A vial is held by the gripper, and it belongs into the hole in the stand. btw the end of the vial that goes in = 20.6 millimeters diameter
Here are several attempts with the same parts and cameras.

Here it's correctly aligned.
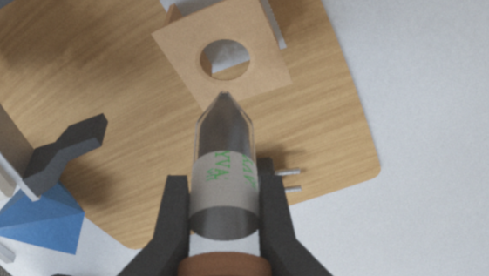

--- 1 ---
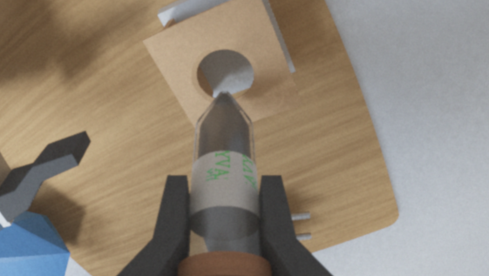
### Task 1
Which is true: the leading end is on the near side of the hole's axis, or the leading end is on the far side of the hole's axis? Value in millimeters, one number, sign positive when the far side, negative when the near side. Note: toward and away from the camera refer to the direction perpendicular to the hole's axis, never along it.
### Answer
6.6
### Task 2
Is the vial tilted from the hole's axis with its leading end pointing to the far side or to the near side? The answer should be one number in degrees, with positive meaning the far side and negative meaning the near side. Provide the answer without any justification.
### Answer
-10
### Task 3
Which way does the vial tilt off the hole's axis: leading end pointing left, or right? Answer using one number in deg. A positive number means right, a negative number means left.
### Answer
-3

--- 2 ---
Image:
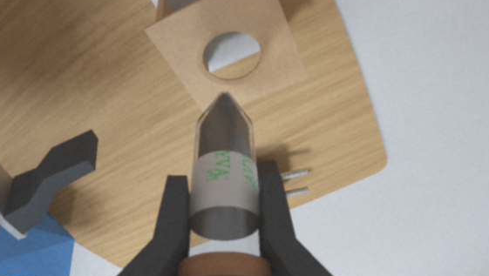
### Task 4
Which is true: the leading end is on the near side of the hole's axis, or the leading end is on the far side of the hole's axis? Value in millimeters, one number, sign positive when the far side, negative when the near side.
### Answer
12.6
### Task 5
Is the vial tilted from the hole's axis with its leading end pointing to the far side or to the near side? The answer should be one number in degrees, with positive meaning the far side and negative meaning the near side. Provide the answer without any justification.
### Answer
1
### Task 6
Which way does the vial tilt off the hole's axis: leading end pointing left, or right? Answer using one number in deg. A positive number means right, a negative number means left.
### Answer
7

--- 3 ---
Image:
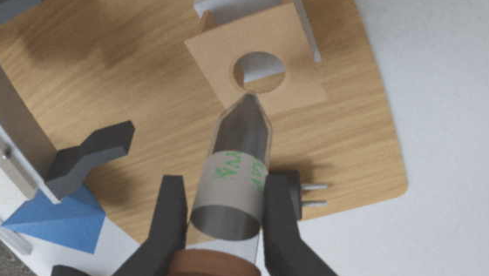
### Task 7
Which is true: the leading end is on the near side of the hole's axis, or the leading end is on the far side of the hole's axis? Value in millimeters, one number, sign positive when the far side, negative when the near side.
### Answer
-1.1
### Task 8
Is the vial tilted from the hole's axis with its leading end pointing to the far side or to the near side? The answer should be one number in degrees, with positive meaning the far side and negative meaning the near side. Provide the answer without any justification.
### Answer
0
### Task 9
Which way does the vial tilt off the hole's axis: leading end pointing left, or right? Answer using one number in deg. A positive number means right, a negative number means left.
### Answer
5

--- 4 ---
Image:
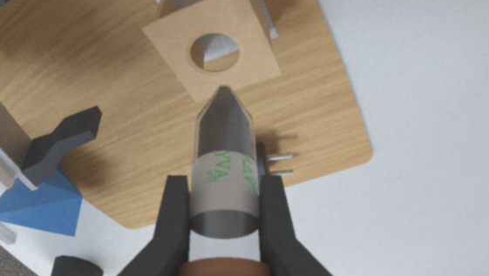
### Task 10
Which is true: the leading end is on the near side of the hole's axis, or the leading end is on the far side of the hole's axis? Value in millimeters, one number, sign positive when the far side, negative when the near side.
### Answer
-4.7
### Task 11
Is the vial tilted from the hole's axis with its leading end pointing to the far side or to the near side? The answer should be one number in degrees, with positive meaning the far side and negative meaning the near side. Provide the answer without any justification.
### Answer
0
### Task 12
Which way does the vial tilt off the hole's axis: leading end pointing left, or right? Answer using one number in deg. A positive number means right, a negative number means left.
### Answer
0

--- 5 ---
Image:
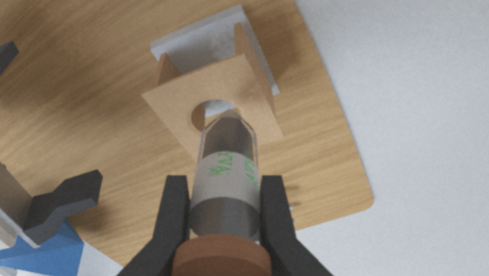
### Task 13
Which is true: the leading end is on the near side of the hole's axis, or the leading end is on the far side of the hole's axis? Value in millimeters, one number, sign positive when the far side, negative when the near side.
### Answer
-10.4
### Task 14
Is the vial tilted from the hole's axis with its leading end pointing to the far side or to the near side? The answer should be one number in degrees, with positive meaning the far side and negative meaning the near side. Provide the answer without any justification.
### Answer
11
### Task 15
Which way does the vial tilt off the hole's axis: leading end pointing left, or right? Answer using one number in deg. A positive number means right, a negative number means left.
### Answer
2

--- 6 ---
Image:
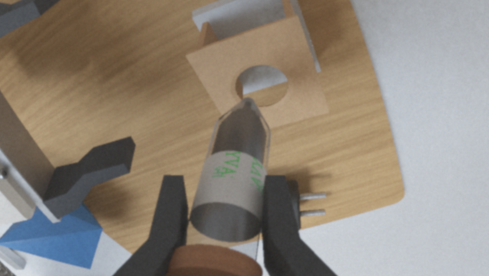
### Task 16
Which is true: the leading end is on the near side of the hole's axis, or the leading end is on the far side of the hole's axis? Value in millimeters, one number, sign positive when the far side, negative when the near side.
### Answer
-1.7
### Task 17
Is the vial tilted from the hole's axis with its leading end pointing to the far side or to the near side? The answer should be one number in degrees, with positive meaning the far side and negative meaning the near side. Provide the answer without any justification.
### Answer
3
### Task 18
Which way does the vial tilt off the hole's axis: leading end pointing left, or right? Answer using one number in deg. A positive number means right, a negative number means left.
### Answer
7

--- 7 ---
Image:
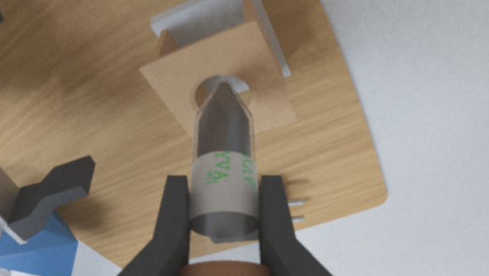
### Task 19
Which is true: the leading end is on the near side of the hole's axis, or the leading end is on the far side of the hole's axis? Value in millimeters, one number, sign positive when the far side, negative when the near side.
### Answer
-7.5
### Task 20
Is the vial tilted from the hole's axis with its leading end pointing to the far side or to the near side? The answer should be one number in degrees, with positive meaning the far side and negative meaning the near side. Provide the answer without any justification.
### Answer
-7
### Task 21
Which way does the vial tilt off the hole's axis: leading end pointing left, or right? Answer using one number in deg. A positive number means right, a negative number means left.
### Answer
0
